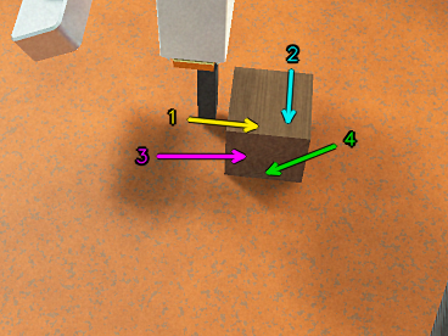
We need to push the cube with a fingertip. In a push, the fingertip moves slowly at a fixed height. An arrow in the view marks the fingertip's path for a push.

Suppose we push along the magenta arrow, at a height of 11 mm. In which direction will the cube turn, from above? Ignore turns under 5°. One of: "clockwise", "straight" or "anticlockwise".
anticlockwise

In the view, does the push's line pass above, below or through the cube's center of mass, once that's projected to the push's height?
Below it

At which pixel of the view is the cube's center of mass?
(268, 125)

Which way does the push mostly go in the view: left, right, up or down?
right

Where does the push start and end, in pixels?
From (158, 156) to (243, 156)
